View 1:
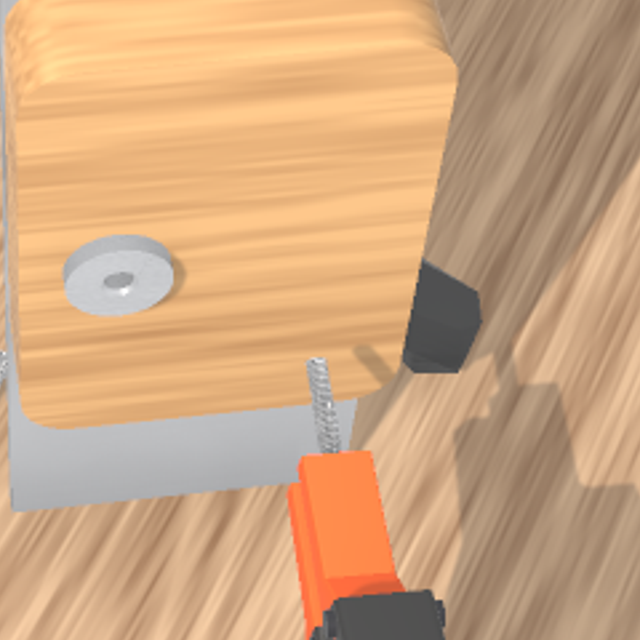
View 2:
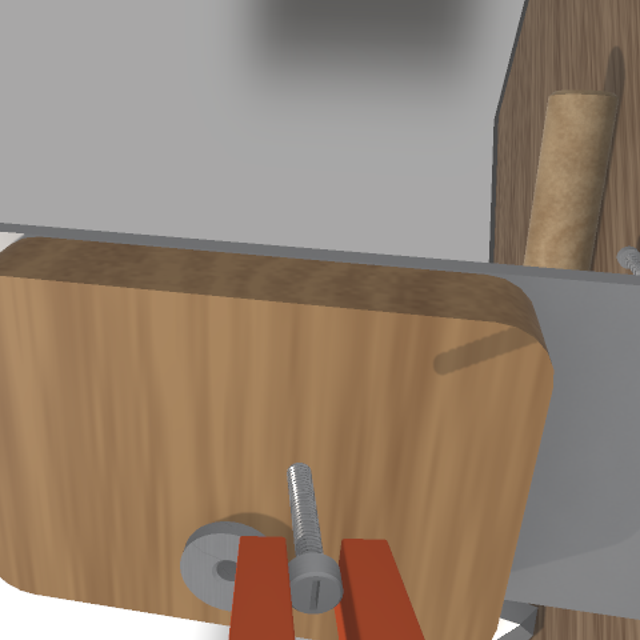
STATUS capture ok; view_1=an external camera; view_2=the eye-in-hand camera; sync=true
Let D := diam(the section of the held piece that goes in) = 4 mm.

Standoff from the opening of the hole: 0.0119 m
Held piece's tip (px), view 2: (298, 471)
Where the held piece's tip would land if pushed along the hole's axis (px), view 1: (303, 308)
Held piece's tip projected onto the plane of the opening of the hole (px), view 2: (307, 432)
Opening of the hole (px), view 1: (119, 283)
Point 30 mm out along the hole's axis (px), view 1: (143, 425)
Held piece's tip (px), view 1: (315, 361)

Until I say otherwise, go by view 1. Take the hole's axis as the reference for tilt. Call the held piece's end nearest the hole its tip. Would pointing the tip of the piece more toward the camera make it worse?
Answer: Yes

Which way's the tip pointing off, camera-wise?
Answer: Toward the camera.

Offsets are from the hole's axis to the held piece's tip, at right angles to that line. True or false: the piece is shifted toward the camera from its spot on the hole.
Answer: False

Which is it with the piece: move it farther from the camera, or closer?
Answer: Move it closer to the camera, 19.1 mm.
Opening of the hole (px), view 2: (229, 573)
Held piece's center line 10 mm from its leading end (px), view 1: (324, 412)
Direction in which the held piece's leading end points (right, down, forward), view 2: [0.00, -0.48, 0.88]
